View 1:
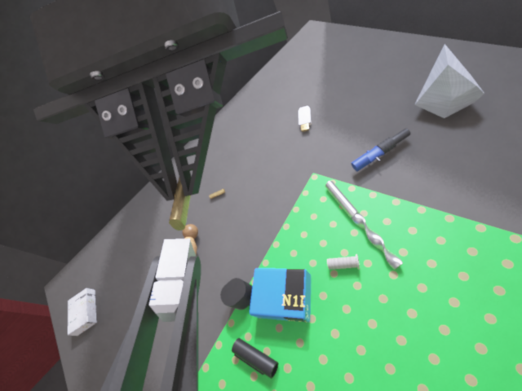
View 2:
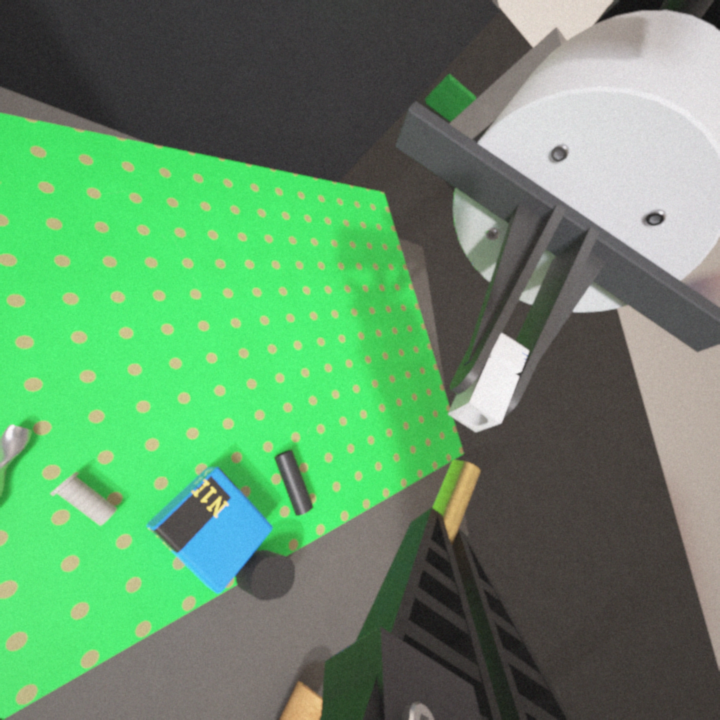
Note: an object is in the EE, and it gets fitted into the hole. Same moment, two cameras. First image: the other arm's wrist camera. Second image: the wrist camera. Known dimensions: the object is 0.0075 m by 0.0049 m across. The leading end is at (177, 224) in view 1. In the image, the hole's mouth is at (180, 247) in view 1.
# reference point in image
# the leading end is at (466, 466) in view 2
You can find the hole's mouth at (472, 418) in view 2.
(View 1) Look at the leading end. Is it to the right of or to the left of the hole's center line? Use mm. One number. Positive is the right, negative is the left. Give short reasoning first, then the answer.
Leading end at (177, 224), hole at (180, 247)
Gap along the axis ≈ 11.1 mm
Pushed straight in, it lands at (172, 249)
Its miss has a component of 8.3 px to the left
Scale that way ≈ 2.87 px/mm
Offset = 8.3 / 2.87 = 2.9 mm
Answer: -2.9

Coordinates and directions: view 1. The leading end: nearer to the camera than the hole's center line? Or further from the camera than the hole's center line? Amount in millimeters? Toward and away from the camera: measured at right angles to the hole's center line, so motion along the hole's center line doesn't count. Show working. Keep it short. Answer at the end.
View 1: leading end at (177, 224), hole at (180, 247)
View 2: leading end at (466, 466), hole at (472, 418)
Let g be the gap along the axis, d the offset away from view 1's camera, and s the offset to the right in view 1
s ≈ -2.9 mm
In view 1 it looks 8.5 mm out along the axis: 0.86 g - 0.51 d - 0.01 s = 8.5
In view 2 it looks 10.9 mm out along the axis: 0.9 g + 0.43 d - 0.02 s = 10.9
Solving: g = 11.1 mm, d = 2.1 mm
Answer: 2.1 mm further

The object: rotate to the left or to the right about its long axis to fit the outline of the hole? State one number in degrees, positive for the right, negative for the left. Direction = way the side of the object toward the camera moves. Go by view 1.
19

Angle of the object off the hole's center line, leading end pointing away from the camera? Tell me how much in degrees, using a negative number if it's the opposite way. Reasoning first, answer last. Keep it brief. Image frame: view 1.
Leading end at (177, 224)
10 mm back along its center line: (180, 205)
If it were straight, that would be at (181, 205)
The difference has a component of 0.7 px further from the camera
At about 1.52 px/mm, that's 0.7 / 1.52 = 0.5 mm
Its tail end leans asin(0.5 / 10) = 3° that way, so its leading end points nearer to the camera
Answer: -3

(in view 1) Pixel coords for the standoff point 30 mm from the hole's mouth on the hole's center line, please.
(191, 187)

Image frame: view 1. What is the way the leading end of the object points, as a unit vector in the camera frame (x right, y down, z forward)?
[0.06, 0.71, -0.70]

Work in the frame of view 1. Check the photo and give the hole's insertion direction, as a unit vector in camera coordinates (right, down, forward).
[0.04, 0.74, -0.67]

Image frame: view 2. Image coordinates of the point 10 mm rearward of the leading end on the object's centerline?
(449, 506)

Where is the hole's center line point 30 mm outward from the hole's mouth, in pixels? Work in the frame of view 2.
(422, 536)

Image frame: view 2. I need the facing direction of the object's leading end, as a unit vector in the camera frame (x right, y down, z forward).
[0.48, -0.79, 0.39]

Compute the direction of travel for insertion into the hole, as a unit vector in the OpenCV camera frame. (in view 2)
[0.49, -0.76, 0.43]

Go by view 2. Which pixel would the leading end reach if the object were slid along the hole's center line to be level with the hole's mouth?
(482, 426)
